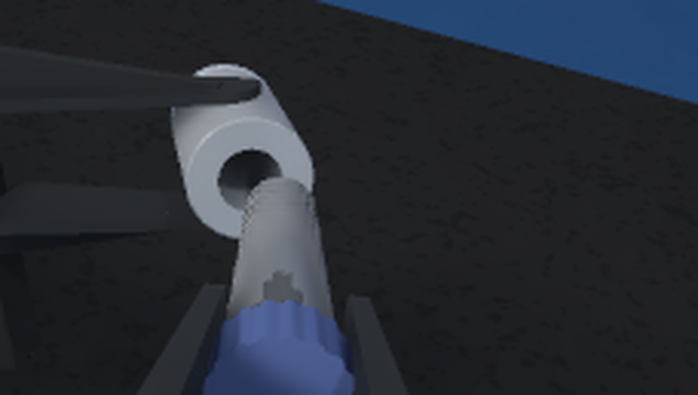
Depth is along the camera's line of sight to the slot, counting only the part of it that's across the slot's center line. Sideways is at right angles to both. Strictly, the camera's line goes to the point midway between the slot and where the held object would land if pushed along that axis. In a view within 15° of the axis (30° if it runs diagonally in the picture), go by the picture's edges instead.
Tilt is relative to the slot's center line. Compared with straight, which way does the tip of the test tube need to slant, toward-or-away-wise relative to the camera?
Toward the camera
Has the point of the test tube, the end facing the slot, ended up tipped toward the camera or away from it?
Away from it
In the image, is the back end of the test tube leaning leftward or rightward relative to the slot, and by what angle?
Leftward, 5°
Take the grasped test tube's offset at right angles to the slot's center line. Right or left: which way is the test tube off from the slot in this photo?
It's off to the right.
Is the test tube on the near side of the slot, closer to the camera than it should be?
Yes
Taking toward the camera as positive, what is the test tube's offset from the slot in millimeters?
2.8 mm
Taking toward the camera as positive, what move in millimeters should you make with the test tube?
-2.8 mm
